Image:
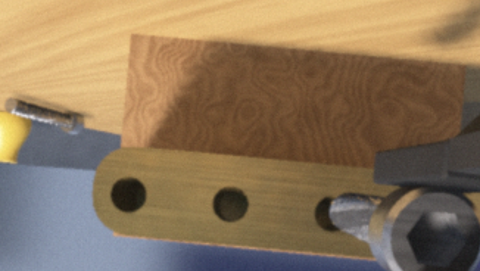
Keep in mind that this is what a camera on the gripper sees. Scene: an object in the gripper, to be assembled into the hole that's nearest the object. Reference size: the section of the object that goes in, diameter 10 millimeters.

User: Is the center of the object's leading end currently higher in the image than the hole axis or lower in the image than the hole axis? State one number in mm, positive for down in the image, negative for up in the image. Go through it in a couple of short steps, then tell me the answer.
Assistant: Leading end at (348, 211), hole at (332, 213)
Gap along the axis ≈ 29.8 mm
Pushed straight in, it lands at (332, 212)
Its miss has a component of 0.9 px up in the image
Scale that way ≈ 3.28 px/mm
Offset = 0.9 / 3.28 = 0.3 mm
=> -0.3
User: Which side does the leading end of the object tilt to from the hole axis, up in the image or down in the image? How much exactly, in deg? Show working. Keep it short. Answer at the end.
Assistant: Leading end at (348, 211)
50 mm back along its center line: (407, 230)
If it were straight, that would be at (396, 207)
The difference has a component of 22.7 px down in the image
At about 5.94 px/mm, that's 22.7 / 5.94 = 3.8 mm
Its tail end leans asin(3.8 / 50) = 4° that way, so its leading end points up in the image
=> Up, 4°
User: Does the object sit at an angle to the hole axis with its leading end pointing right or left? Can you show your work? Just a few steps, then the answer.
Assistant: Leading end at (348, 211)
50 mm back along its center line: (407, 230)
If it were straight, that would be at (396, 207)
The difference has a component of 11.9 px right
At about 5.93 px/mm, that's 11.9 / 5.93 = 2.0 mm
Its tail end leans asin(2.0 / 50) = 2° that way, so its leading end points left
=> Left
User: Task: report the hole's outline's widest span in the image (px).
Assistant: 36 px
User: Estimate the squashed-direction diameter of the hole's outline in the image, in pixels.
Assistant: 36 px
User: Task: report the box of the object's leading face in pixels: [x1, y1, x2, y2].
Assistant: [329, 192, 367, 230]
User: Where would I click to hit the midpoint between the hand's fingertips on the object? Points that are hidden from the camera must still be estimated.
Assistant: (411, 234)
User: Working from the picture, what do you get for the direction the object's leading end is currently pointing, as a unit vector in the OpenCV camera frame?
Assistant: [-0.04, -0.09, 0.99]
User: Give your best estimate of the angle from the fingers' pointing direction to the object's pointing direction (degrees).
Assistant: 15°
